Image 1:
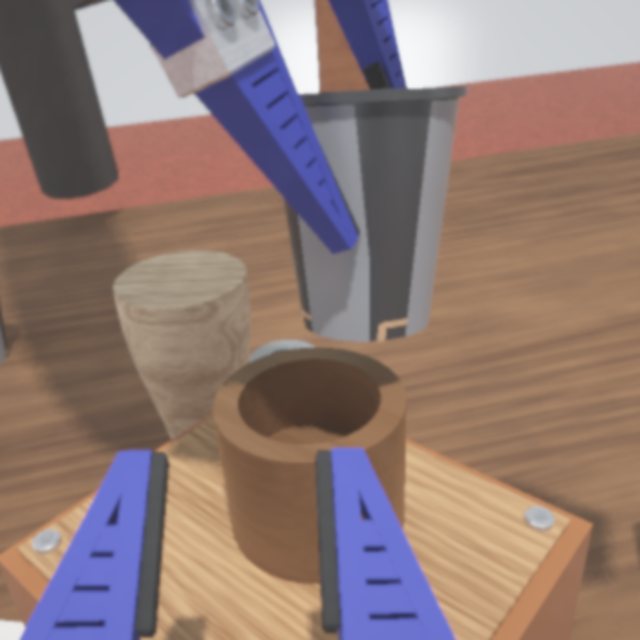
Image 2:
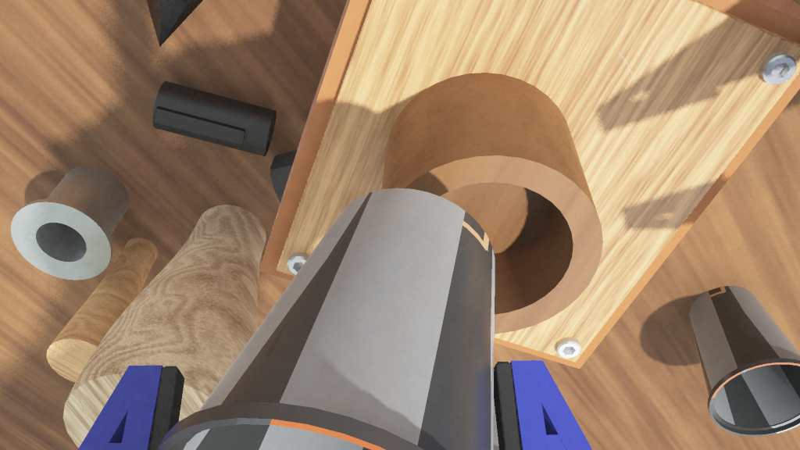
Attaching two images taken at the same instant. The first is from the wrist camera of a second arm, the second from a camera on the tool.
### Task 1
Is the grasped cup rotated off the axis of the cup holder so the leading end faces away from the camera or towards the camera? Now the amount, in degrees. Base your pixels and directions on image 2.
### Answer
Towards, 2°
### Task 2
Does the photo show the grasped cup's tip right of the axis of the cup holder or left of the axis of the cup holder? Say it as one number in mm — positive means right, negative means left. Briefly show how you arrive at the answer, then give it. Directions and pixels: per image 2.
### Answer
Leading end at [411, 257], cup holder at [487, 253]
Gap along the axis ≈ 13.6 mm
Pushed straight in, it lands at [413, 211]
Its miss has a component of 73.0 px left
Scale that way ≈ 5.23 px/mm
Offset = 73.0 / 5.23 = 14.0 mm
So: -14.0
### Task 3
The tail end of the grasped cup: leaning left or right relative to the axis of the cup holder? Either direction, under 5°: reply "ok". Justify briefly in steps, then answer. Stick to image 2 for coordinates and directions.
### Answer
Leading end at [411, 257]
30 mm back along its center line: [366, 395]
If it were straight, that would be at [405, 393]
The difference has a component of 40.4 px left
At about 7.19 px/mm, that's 40.4 / 7.19 = 5.6 mm
Its tail end leans asin(5.6 / 30) = 11° that way, so its leading end points right
So: Left
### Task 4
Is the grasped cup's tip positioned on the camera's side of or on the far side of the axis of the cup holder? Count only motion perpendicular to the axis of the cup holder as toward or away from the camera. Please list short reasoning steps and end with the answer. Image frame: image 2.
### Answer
Image 2: leading end at [411, 257], cup holder at [487, 253]
Image 1: leading end at [365, 319], cup holder at [309, 397]
Let g be the gap along the axis, d the offset away from image 2's camera, and s the offset to the right in image 2
s ≈ -14.0 mm
In image 2 it looks -0.6 mm out along the axis: 0.62 g + 0.78 d + 0.06 s = -0.6
In image 1 it looks 14.3 mm across the axis (right is positive): -0.95 d - 0.32 s = 14.3
Solving: g = 13.4 mm, d = -10.3 mm
So: Camera's side
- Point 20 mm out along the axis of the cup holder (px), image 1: [303, 321]
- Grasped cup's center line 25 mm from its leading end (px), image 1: [363, 212]
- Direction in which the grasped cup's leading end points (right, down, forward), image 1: [0.04, 0.95, 0.31]
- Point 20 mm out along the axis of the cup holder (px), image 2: [495, 325]
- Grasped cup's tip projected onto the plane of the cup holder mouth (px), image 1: [366, 369]
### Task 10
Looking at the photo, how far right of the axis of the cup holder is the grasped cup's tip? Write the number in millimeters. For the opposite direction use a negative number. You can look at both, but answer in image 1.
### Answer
13.7
